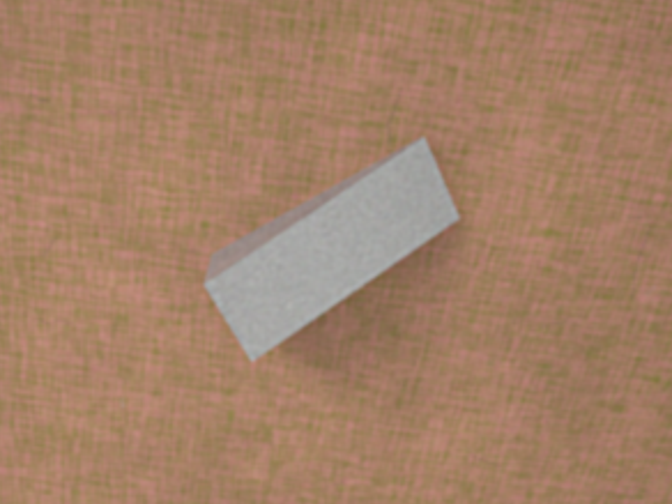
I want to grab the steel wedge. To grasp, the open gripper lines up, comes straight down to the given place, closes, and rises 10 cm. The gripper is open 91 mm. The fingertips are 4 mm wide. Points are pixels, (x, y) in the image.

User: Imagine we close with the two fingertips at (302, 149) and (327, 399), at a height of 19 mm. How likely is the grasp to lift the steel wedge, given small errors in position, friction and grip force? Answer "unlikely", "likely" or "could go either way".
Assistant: could go either way
